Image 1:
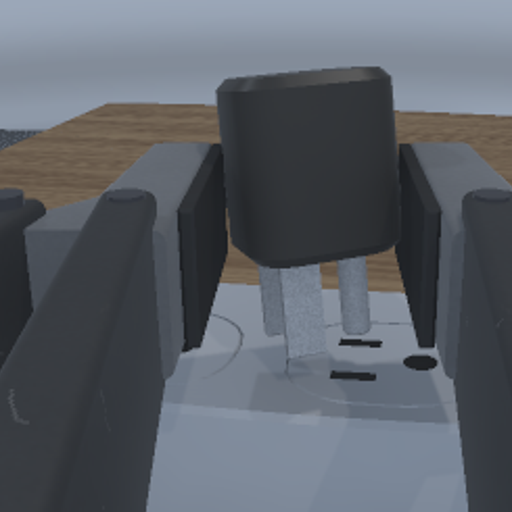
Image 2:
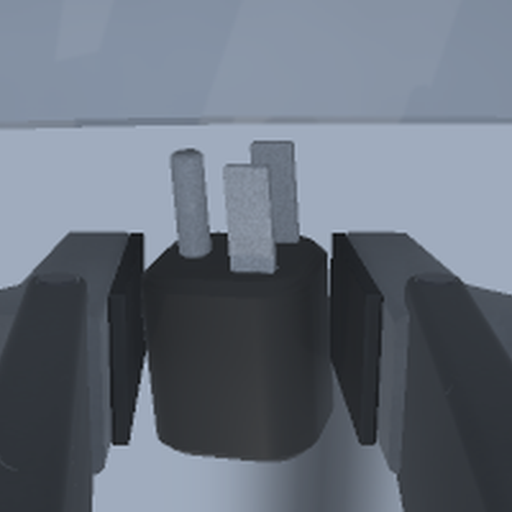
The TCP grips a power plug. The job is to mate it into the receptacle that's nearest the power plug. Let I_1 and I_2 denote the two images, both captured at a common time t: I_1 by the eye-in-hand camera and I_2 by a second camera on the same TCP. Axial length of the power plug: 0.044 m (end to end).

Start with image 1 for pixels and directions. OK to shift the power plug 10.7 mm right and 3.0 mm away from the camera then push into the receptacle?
Not yet. Swing the power plug's tail end 5° right and 6° towards the camera, pivoting on its leading end. Roll it 27° clockwise, as seen from its tail end. Then make that move, and guide it straight in.
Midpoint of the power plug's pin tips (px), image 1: (324, 338)
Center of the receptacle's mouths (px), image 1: (386, 360)
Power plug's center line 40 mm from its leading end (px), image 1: (303, 98)
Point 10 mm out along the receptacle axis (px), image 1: (388, 307)
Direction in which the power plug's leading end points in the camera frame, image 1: [0.08, 0.98, 0.16]
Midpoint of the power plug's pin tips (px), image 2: (224, 152)
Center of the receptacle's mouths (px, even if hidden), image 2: (149, 111)
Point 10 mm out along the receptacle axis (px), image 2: (149, 180)
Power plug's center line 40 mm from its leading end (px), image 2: (245, 403)
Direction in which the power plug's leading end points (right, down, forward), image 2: [-0.08, -0.93, -0.35]
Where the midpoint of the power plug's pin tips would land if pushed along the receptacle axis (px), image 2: (224, 113)
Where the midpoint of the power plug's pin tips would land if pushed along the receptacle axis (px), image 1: (324, 367)
